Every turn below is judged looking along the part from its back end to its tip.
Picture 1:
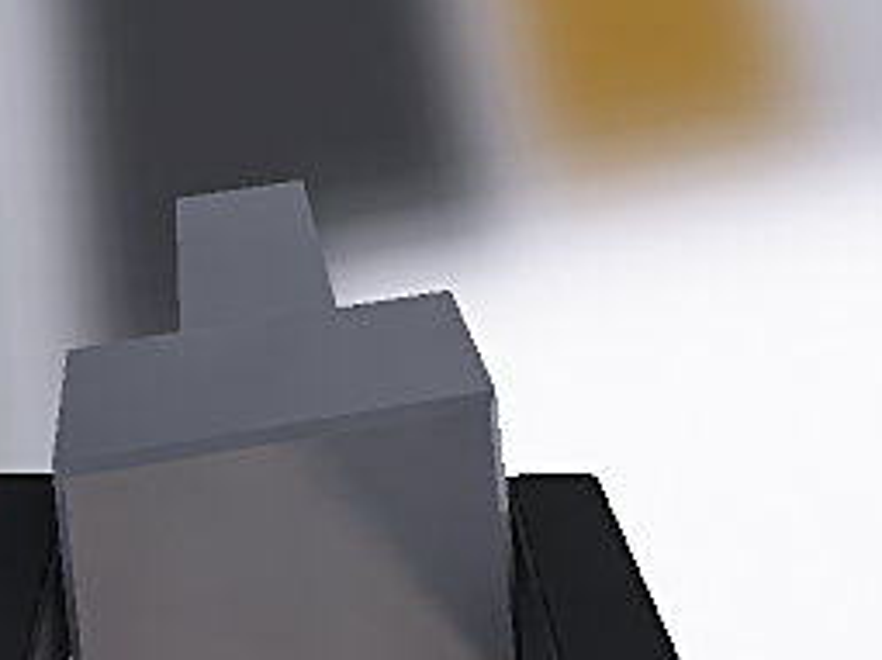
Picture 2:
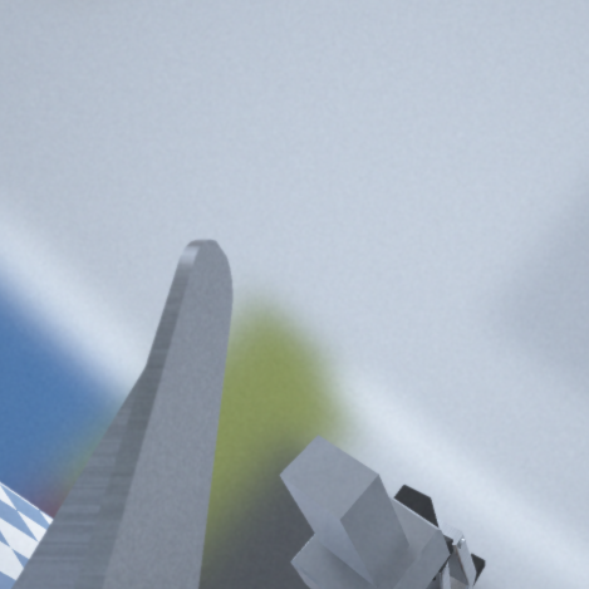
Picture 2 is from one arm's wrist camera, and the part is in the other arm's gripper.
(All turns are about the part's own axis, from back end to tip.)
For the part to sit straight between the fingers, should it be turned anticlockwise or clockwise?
Clockwise
